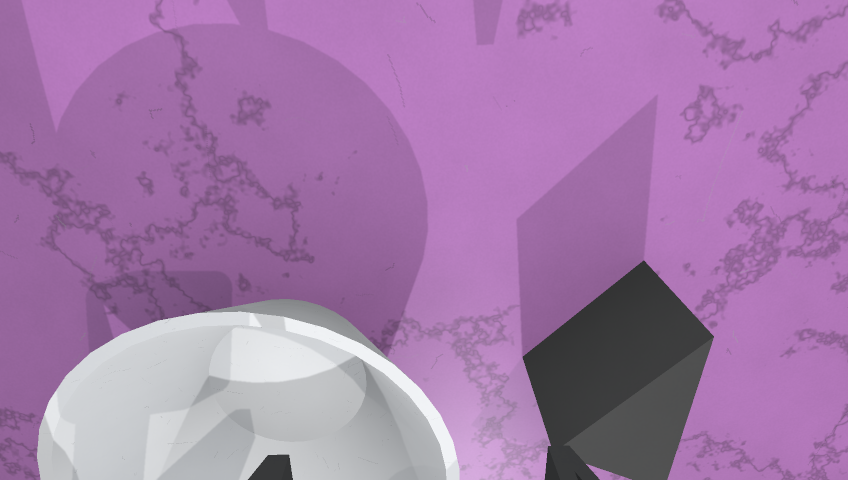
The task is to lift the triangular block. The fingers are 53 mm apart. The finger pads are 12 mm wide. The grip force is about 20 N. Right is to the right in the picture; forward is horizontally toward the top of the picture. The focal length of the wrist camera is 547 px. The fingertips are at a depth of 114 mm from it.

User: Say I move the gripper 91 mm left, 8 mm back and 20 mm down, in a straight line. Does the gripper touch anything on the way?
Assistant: No
